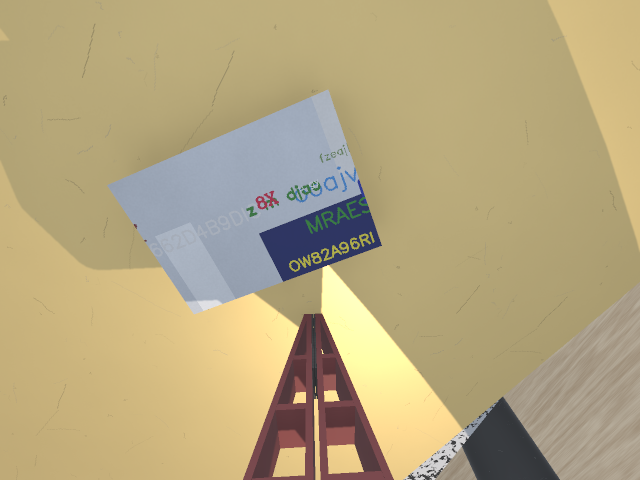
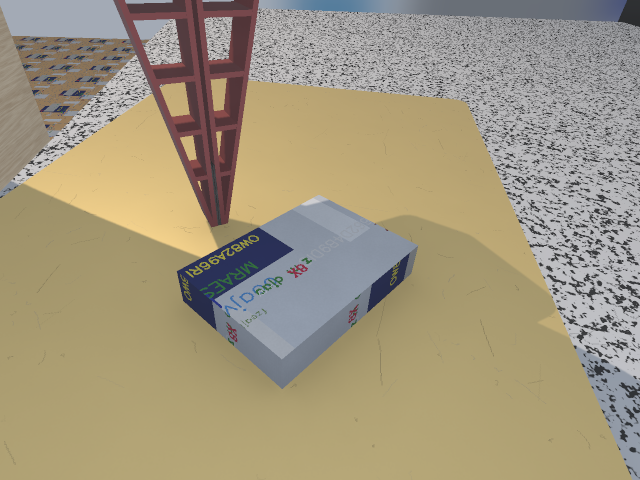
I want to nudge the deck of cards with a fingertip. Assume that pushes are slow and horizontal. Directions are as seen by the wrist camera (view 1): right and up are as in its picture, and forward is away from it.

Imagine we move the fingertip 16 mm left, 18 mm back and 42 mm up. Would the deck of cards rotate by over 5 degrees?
No.

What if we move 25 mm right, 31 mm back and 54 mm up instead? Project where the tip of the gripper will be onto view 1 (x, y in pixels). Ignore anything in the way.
(374, 216)

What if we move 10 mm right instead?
(334, 327)

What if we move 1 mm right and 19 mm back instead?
(316, 340)
